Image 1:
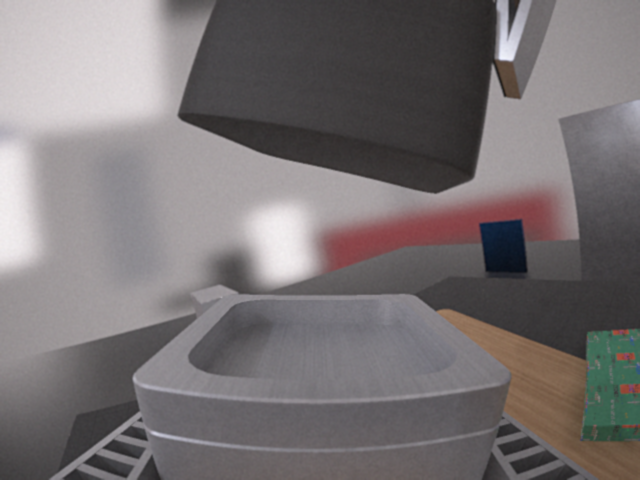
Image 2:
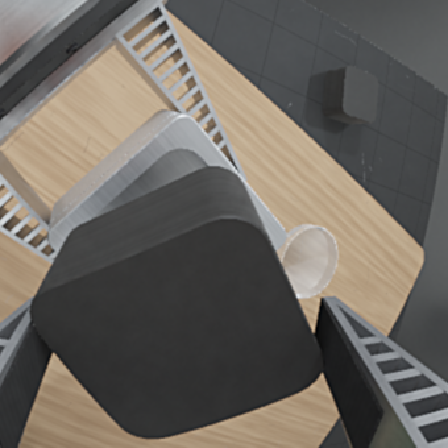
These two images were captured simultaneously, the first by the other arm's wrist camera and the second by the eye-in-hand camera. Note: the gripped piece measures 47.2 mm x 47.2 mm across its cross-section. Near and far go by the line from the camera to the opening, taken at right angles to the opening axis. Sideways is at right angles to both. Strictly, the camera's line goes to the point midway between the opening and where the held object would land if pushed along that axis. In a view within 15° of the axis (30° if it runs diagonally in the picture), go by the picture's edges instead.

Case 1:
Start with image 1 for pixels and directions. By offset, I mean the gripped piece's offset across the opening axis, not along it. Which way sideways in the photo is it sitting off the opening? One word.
right
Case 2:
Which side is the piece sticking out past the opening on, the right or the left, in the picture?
right
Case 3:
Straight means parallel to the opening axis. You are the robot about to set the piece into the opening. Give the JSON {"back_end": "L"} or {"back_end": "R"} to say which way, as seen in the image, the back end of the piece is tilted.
{"back_end": "R"}
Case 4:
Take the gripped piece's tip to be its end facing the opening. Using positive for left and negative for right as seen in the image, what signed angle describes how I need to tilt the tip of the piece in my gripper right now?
-14°
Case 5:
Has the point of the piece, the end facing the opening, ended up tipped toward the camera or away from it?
Away from it
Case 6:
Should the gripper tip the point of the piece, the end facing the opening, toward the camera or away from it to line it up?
Toward the camera
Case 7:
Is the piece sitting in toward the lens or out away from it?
in
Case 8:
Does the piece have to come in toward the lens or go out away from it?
out
